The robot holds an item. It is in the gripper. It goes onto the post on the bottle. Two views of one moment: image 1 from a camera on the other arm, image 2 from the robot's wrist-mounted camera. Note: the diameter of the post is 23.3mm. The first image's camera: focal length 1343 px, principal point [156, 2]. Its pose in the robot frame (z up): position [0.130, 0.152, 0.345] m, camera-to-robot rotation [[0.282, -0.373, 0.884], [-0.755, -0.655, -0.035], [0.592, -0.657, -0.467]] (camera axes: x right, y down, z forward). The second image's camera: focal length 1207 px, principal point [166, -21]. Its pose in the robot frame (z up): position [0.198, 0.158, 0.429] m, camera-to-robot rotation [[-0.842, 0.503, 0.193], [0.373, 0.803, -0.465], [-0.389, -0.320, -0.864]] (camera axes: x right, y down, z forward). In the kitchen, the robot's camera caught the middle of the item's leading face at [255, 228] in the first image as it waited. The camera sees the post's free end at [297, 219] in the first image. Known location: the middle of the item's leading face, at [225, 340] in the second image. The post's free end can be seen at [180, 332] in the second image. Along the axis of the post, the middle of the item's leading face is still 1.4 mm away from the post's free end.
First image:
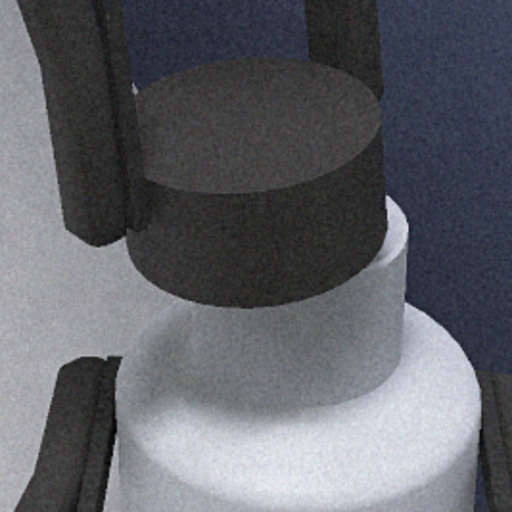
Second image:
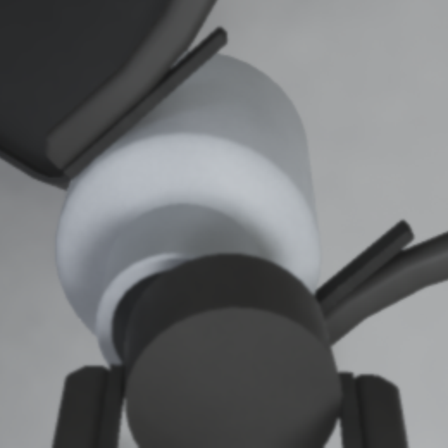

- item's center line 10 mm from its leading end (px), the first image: [246, 145]
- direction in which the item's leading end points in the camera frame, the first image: [0.12, 0.91, 0.41]
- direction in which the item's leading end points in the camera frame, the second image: [-0.03, -0.30, 0.95]
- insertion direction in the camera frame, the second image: [0.06, -0.27, 0.96]
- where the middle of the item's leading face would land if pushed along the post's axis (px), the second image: [225, 334]
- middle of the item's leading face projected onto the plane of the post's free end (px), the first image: [255, 240]
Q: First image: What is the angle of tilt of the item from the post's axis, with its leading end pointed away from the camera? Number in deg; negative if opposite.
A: 2.2
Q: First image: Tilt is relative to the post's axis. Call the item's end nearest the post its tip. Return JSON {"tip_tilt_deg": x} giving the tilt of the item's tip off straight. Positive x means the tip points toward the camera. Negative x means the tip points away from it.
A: {"tip_tilt_deg": -2.2}
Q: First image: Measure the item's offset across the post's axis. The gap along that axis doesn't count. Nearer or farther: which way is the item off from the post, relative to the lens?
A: Nearer
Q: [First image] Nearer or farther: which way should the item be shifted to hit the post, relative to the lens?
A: Farther
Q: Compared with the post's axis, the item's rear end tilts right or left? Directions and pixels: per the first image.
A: left
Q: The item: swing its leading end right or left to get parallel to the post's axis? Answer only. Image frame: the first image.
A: left
